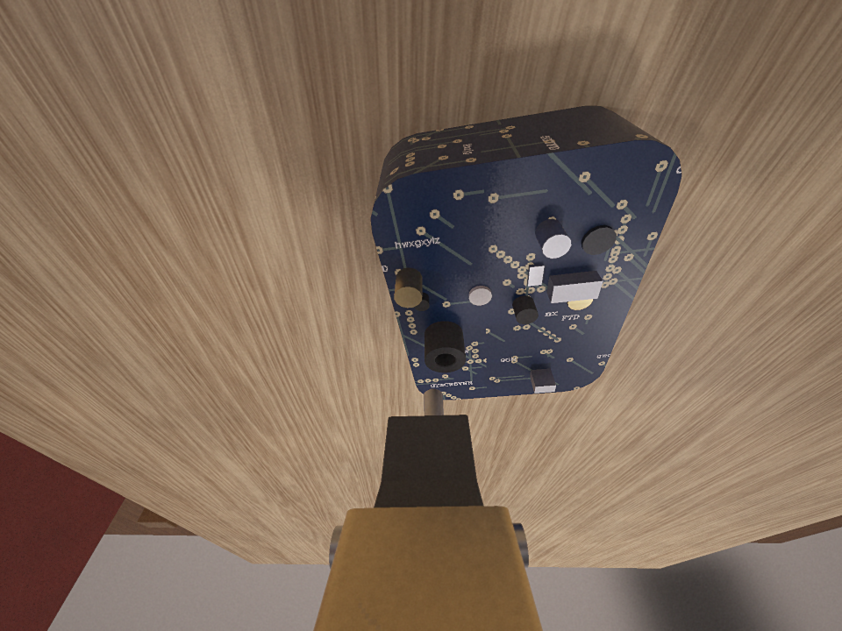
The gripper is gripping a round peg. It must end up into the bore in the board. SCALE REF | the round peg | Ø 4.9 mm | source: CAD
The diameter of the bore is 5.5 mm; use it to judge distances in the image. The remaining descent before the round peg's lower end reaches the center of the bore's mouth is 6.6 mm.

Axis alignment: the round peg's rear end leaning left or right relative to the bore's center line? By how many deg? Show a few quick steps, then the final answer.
Tip at (433, 392)
10 mm back along its center line: (434, 427)
If it were straight, that would be at (434, 429)
The difference has a component of 0.3 px right
At about 4.2 px/mm, that's 0.3 / 4.2 = 0.1 mm
Its rear end leans asin(0.1 / 10) = 1° that way, so its tip points left
Final answer: Right, 1 degree
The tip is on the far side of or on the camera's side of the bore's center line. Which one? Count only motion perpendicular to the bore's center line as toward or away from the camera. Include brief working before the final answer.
Tip at (433, 392), bore at (445, 360)
Gap along the axis ≈ 6.6 mm
Pushed straight in, it lands at (432, 371)
Its miss has a component of 10.3 px away from the camera
Scale that way ≈ 2.22 px/mm
Offset = 10.3 / 2.22 = 4.6 mm
Final answer: Far side
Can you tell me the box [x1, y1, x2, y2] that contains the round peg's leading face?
[426, 388, 439, 396]
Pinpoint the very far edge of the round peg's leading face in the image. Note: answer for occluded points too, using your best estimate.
(433, 396)
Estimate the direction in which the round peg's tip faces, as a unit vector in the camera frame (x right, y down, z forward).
[0.00, -0.66, 0.75]
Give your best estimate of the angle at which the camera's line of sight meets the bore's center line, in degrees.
53 degrees
